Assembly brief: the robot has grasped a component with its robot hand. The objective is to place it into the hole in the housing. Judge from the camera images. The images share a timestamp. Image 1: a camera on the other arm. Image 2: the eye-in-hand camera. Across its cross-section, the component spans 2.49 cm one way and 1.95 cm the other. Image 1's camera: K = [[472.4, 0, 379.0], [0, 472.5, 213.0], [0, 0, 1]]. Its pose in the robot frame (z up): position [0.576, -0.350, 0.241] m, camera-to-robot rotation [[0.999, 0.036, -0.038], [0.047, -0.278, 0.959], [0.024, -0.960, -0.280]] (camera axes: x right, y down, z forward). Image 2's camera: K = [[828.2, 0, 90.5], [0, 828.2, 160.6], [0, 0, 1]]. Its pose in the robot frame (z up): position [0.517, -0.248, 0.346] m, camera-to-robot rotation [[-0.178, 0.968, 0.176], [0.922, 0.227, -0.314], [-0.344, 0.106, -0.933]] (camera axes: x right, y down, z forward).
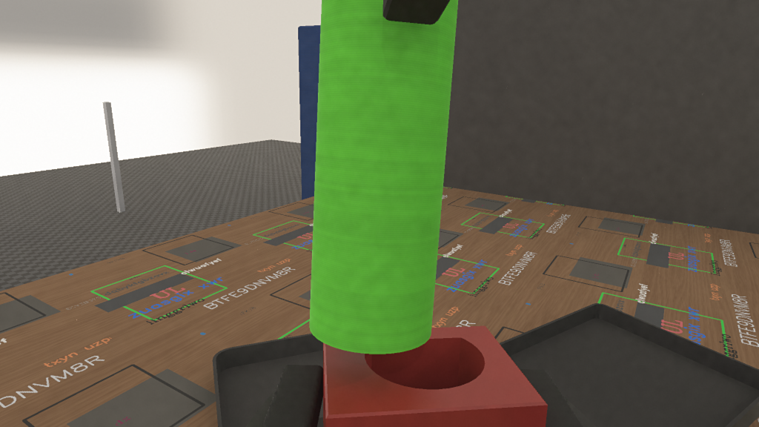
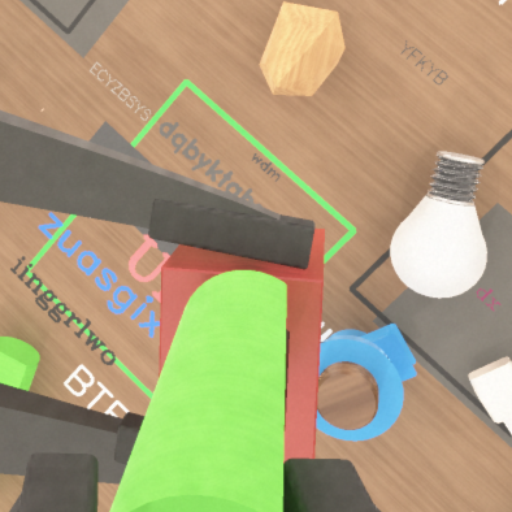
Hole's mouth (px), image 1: (424, 355)
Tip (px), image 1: (370, 326)
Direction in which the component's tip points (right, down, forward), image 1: [-0.06, 0.99, 0.16]
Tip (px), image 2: (246, 332)
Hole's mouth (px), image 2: (250, 377)
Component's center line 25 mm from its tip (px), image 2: (238, 388)
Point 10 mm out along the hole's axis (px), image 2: (245, 396)
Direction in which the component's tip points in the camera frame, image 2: [0.23, -0.16, 0.96]
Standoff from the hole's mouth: 7.3 mm
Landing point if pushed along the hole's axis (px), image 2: (249, 321)
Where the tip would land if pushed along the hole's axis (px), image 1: (369, 359)
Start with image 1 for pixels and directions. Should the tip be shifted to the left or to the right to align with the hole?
Right
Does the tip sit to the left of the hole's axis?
Yes
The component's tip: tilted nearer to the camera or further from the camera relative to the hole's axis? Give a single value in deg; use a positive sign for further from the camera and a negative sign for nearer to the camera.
-3
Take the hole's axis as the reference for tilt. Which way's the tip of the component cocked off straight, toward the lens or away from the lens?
Toward
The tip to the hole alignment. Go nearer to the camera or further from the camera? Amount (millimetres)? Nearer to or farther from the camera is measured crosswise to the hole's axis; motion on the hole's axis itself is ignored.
2.6 mm further
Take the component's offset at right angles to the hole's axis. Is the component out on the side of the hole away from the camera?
No
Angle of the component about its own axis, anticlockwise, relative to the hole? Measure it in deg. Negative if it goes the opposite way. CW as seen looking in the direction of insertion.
0
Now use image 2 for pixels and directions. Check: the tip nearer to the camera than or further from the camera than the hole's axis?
Nearer
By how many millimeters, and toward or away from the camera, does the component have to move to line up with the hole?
11.3 mm away from the camera.
